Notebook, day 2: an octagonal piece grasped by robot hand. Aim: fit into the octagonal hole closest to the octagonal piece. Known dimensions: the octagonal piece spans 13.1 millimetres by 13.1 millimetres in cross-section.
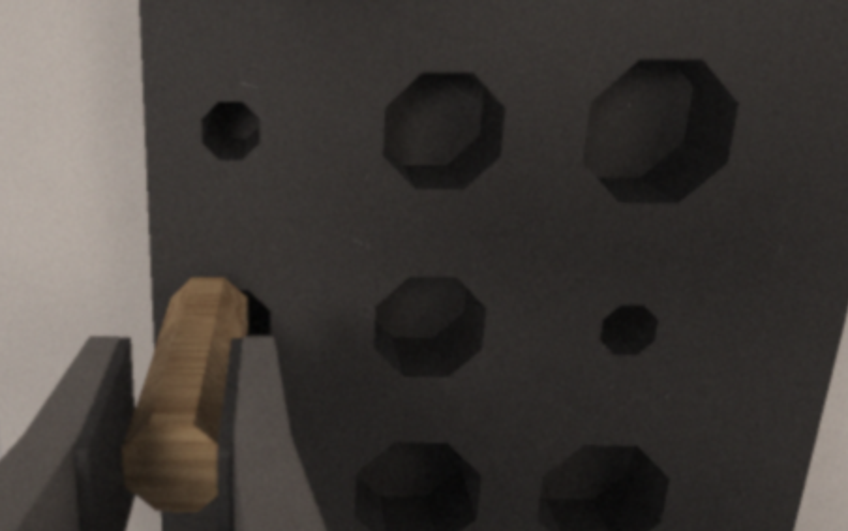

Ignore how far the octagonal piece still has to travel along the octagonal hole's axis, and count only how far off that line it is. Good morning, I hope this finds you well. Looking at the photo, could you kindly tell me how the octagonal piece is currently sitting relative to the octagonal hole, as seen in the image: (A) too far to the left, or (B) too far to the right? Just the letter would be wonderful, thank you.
A

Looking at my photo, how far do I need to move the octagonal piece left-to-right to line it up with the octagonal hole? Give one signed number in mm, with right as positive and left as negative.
+4.4 mm

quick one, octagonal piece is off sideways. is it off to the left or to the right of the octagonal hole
to the left

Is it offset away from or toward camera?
Toward

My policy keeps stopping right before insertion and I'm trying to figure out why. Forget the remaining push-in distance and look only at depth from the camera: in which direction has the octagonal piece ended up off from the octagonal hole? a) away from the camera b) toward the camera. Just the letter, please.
b

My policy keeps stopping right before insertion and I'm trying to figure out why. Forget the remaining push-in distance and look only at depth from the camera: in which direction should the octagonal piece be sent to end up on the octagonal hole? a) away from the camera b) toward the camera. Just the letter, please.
a

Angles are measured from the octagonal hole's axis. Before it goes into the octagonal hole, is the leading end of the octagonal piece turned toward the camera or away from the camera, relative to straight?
toward

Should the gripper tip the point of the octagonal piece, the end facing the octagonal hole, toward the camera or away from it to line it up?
Away from it
